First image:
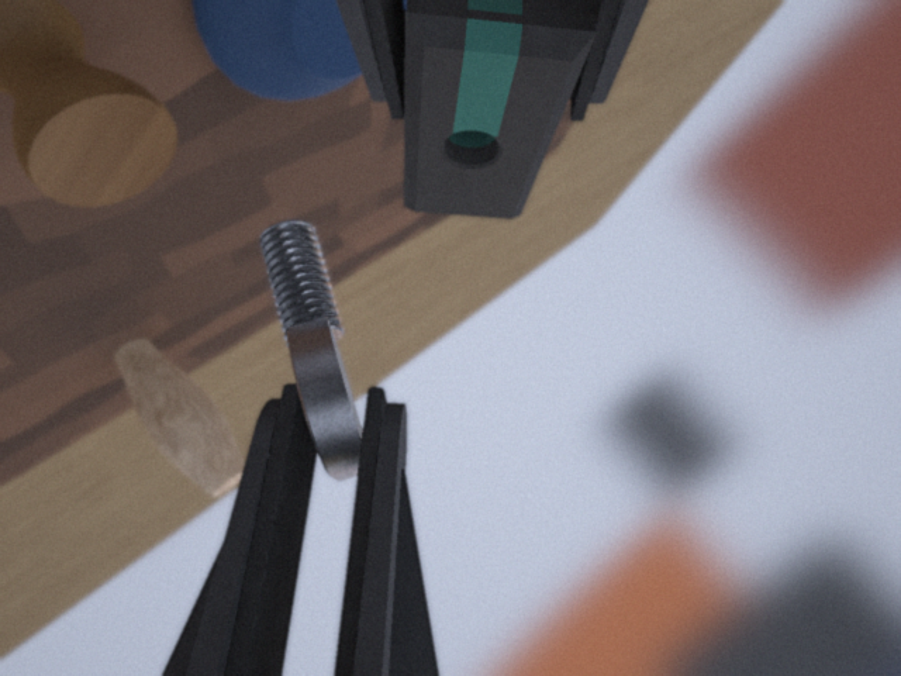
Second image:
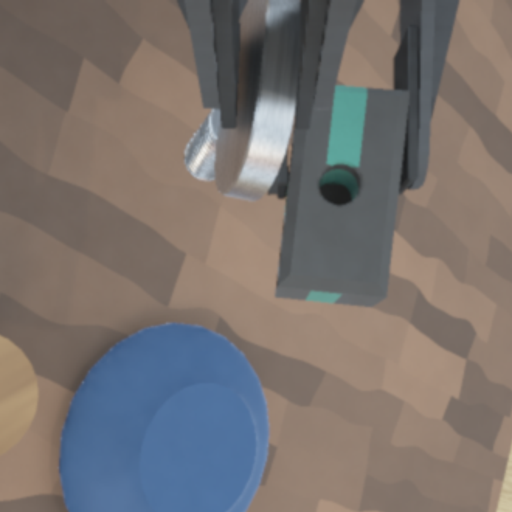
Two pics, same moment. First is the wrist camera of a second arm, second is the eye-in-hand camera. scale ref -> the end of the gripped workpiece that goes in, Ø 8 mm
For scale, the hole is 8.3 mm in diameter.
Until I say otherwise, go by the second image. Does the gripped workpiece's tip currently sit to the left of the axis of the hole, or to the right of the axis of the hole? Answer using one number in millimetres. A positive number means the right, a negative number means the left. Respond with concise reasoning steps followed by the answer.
Tip at (204, 159), hole at (340, 183)
Gap along the axis ≈ 14.4 mm
Pushed straight in, it lands at (211, 185)
Its miss has a component of 128.4 px to the left
Scale that way ≈ 5.06 px/mm
Offset = 128.4 / 5.06 = 25.4 mm
=> -25.4
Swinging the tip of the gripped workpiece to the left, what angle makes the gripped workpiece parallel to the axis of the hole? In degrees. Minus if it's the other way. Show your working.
Tip at (204, 159)
30 mm back along its center line: (267, 83)
If it were straight, that would be at (184, 73)
The difference has a component of 81.4 px to the right
At about 7.79 px/mm, that's 81.4 / 7.79 = 10.4 mm
Its back end leans asin(10.4 / 30) = 20° that way, so its tip points to the left
=> -20
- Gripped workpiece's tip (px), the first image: (287, 234)
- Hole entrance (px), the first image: (471, 150)
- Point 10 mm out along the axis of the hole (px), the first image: (469, 210)
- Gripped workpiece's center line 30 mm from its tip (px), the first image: (342, 438)
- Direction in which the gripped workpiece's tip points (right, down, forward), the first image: [-0.31, -0.91, 0.27]
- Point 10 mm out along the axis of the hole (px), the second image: (347, 165)
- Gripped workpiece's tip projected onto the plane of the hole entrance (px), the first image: (299, 147)
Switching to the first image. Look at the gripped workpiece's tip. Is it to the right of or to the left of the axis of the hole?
Left
